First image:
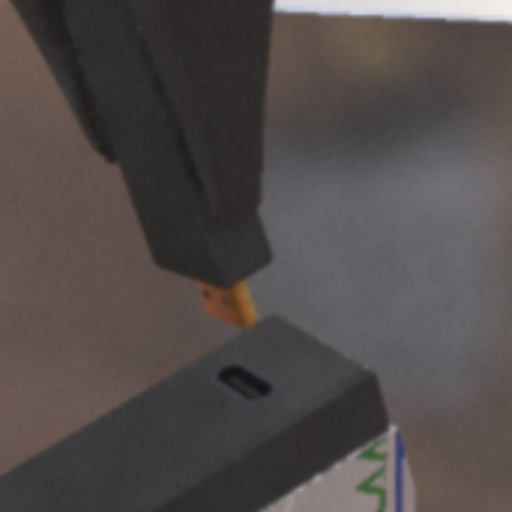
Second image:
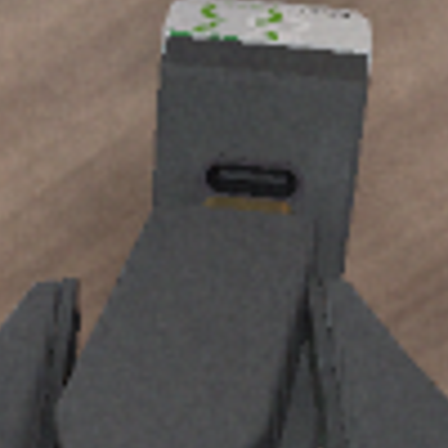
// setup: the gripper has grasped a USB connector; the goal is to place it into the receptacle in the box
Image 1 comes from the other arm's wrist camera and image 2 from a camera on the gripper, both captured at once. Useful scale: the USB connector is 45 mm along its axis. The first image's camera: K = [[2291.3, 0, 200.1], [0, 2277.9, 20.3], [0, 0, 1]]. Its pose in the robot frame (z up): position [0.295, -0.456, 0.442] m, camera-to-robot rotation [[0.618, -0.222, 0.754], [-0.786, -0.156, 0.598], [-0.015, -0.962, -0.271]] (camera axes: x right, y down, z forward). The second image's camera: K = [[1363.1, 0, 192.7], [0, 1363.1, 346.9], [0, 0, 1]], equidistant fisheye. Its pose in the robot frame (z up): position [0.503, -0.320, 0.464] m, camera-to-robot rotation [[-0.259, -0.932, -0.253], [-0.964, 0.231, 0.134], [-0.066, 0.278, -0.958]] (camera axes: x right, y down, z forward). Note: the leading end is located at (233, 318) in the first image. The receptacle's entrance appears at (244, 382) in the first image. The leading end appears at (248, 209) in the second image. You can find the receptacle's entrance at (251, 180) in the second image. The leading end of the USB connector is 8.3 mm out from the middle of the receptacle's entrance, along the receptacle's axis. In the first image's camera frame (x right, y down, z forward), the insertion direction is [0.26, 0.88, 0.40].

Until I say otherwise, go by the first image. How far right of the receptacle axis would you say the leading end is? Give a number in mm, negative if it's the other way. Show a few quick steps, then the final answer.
Leading end at (233, 318), receptacle at (244, 382)
Gap along the axis ≈ 8.3 mm
Pushed straight in, it lands at (251, 378)
Its miss has a component of 8.3 px right
Scale that way ≈ 8.84 px/mm
Offset = 8.3 / 8.84 = 0.9 mm
Answer: 0.9
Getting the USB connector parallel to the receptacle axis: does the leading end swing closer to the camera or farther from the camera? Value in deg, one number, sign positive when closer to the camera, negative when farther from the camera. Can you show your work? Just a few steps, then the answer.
Leading end at (233, 318)
30 mm back along its center line: (149, 80)
If it were straight, that would be at (163, 86)
The difference has a component of 11.1 px farther from the camera
At about 3.93 px/mm, that's 11.1 / 3.93 = 2.8 mm
Its tail end leans asin(2.8 / 30) = 5° that way, so its leading end points closer to the camera
Answer: -5
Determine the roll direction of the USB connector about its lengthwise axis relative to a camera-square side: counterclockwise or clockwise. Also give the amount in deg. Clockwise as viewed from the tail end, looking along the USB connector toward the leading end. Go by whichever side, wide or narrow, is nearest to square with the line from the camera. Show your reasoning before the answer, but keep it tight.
Across its leading end, its midline runs from (224, 323) to (242, 312)
Square to the camera, that would run from (223, 321) to (244, 314)
So it's rolled about 28° counterclockwise
Answer: Counterclockwise, 28°
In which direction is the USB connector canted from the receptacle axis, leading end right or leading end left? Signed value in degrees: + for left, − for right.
-2
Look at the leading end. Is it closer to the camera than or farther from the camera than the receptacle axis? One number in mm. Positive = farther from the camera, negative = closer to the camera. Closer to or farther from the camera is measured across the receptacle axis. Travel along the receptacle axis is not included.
0.4
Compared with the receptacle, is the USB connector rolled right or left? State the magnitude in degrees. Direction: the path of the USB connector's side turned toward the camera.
Right, 4°
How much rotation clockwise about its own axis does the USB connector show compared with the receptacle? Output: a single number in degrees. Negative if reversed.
-4
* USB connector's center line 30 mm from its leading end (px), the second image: (184, 389)
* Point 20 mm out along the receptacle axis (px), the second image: (239, 282)
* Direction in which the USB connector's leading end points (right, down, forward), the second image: [0.19, -0.52, 0.83]
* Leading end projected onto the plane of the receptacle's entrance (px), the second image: (252, 171)
